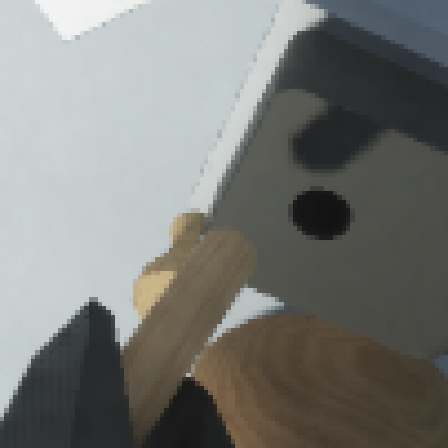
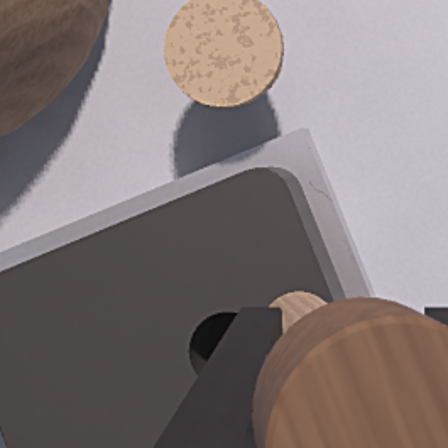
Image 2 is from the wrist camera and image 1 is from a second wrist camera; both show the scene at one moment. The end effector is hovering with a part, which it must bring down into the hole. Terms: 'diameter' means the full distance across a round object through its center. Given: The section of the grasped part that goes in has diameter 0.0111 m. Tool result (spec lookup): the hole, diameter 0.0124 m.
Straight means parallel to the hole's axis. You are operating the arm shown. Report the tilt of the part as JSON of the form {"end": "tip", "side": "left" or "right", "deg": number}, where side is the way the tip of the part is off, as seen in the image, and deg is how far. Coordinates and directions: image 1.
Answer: {"end": "tip", "side": "right", "deg": 10}
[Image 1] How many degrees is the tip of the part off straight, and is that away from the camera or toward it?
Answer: 4°, away from the camera
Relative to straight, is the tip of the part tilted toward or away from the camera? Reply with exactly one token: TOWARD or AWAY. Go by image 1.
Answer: AWAY
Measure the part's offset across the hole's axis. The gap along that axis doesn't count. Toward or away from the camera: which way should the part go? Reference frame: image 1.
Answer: Away from the camera
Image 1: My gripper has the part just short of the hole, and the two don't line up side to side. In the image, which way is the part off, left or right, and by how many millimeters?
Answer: Left, 15 mm
